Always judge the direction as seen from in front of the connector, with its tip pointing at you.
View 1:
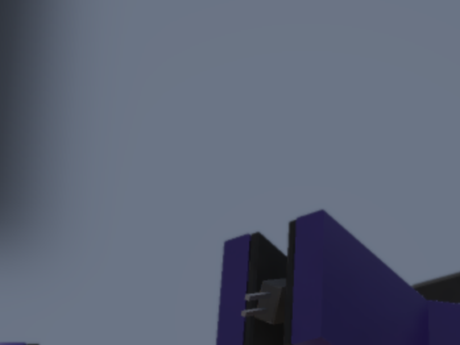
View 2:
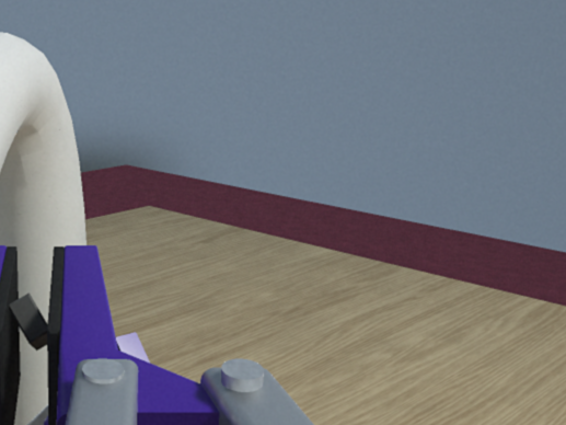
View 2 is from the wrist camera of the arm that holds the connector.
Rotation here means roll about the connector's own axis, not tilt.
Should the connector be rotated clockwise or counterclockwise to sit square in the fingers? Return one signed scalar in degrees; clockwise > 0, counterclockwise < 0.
-31
